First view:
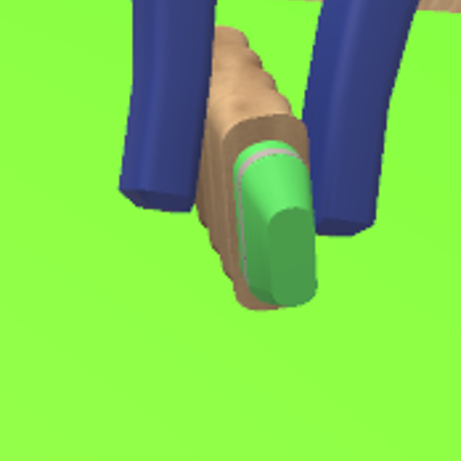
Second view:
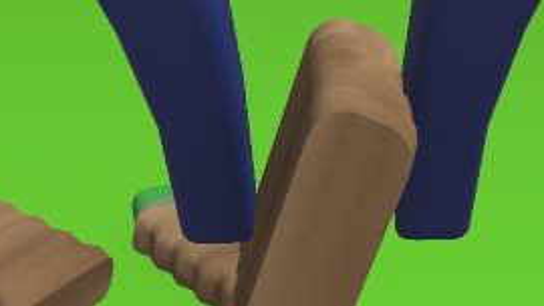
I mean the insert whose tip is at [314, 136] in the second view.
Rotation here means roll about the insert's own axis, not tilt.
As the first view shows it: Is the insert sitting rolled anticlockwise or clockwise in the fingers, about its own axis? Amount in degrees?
21 degrees anticlockwise
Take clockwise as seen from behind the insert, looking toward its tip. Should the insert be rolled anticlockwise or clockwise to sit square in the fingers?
Anticlockwise
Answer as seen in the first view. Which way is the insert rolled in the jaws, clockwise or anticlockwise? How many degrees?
21 degrees anticlockwise
